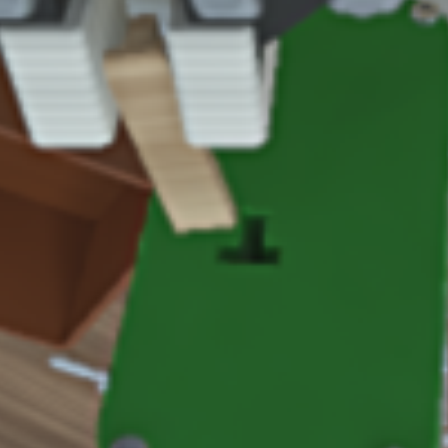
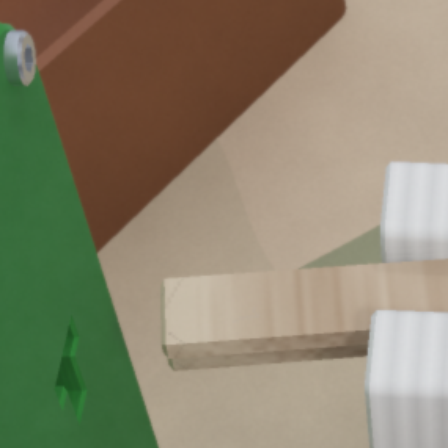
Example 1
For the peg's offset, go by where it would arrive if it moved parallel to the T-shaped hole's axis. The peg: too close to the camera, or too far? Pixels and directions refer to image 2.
Too far

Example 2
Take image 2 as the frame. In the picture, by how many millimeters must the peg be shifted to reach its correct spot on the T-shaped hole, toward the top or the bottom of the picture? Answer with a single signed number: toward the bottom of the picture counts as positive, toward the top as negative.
+4 mm

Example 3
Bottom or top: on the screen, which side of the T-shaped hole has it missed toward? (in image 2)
top

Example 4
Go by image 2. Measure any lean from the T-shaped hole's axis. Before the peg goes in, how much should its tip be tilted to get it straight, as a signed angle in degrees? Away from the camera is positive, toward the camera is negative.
+9°

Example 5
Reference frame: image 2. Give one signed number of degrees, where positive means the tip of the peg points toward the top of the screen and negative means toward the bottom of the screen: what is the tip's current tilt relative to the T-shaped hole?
-5
